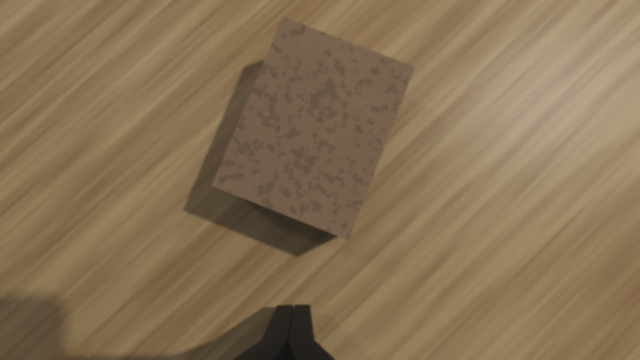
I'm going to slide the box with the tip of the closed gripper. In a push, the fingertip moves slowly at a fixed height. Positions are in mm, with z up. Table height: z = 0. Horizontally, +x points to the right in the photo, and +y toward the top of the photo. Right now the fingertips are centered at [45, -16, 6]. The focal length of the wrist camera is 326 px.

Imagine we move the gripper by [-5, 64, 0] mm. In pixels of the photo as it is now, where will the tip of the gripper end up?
[282, 153]

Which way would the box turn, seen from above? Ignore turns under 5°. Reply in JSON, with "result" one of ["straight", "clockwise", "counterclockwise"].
{"result": "clockwise"}
